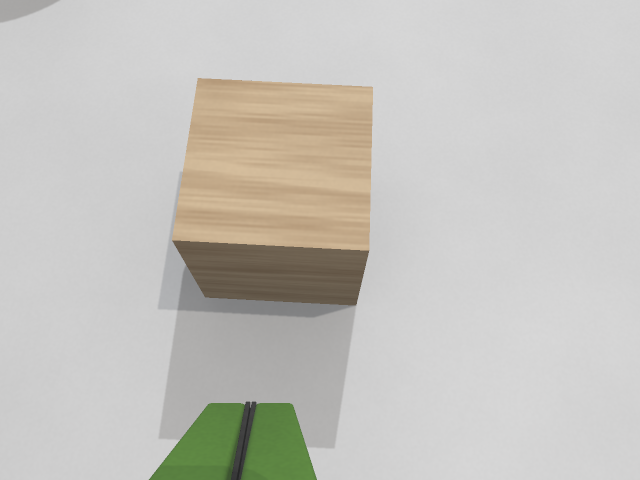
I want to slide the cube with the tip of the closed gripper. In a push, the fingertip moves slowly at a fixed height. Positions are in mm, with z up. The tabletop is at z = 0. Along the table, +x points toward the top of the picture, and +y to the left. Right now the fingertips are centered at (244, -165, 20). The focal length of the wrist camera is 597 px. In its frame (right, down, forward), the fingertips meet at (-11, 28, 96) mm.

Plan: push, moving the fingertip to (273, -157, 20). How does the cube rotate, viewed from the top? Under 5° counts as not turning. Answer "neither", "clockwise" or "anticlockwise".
clockwise

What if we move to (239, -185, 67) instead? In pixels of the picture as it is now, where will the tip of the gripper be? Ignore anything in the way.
(430, 423)

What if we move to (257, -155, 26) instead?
(189, 323)

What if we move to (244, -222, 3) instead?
(563, 424)

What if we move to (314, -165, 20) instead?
(266, 60)

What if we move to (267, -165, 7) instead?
(263, 299)
